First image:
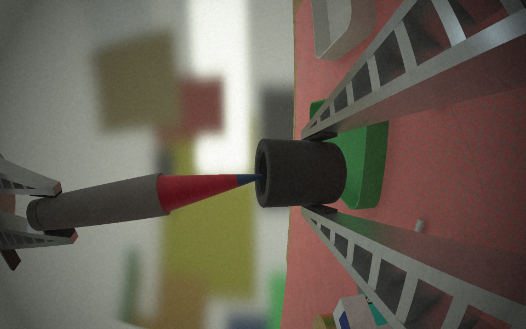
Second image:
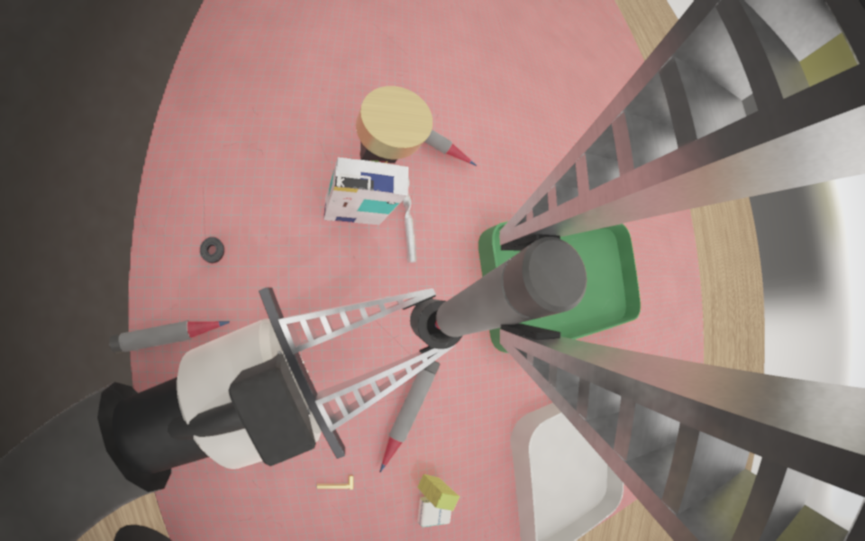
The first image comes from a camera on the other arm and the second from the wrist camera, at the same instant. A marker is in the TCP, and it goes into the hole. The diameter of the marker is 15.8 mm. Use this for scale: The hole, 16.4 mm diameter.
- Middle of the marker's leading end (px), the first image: [261, 176]
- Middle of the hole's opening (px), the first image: [260, 173]
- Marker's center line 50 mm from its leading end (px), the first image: [132, 199]
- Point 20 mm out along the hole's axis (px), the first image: [206, 172]
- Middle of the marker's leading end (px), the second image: [436, 325]
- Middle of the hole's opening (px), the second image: [442, 325]
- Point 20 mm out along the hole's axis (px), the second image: [452, 329]
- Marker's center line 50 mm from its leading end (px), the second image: [464, 313]
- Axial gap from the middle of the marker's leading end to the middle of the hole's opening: 0.000 m
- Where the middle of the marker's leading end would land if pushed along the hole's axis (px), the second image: [436, 325]
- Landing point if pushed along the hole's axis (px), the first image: [262, 176]
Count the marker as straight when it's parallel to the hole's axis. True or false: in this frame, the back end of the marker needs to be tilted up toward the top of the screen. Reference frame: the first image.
True
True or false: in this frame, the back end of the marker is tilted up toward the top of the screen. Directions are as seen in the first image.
False
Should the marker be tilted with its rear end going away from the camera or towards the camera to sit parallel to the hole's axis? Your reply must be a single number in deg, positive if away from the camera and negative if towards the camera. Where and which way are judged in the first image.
-4
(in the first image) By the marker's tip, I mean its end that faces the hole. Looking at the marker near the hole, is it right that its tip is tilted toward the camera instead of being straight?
Yes
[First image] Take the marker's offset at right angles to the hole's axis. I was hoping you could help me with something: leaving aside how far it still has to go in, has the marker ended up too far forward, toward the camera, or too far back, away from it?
forward
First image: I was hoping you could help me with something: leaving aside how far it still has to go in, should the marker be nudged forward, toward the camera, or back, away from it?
back
